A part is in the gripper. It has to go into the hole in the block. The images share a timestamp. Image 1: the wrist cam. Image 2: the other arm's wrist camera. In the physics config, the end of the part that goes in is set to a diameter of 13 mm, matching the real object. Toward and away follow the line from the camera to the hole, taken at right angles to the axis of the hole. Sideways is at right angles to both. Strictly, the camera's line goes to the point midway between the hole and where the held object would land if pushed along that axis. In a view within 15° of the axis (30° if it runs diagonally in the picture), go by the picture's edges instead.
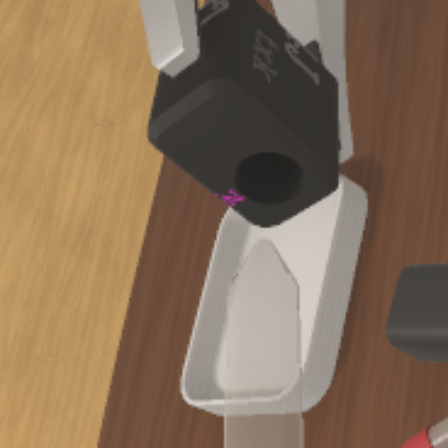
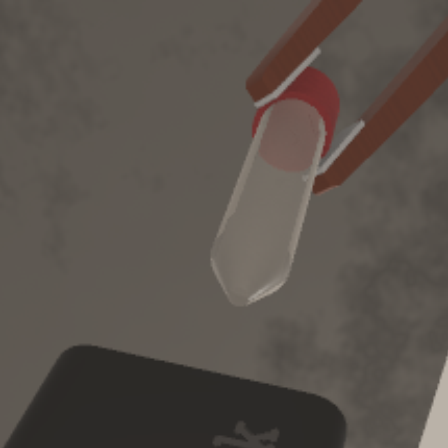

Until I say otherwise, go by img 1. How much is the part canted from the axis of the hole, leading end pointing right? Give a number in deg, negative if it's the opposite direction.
-2
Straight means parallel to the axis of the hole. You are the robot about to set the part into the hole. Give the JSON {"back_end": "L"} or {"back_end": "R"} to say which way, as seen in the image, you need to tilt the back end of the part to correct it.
{"back_end": "L"}
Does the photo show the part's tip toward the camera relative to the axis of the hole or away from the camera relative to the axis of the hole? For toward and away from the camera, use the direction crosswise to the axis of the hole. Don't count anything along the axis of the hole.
Toward
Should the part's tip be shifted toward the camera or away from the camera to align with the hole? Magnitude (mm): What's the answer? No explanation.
Away, 8 mm
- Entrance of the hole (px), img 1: (269, 179)
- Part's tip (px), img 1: (264, 244)
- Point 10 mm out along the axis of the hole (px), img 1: (267, 210)
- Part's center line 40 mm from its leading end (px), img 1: (263, 420)
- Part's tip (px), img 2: (239, 297)
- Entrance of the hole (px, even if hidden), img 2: (152, 418)
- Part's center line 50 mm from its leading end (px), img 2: (282, 161)
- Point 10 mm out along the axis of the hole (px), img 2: (169, 380)
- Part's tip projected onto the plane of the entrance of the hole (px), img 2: (197, 394)
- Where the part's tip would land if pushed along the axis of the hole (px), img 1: (270, 150)
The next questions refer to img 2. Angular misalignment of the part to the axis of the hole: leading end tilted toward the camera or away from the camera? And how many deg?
0 degrees
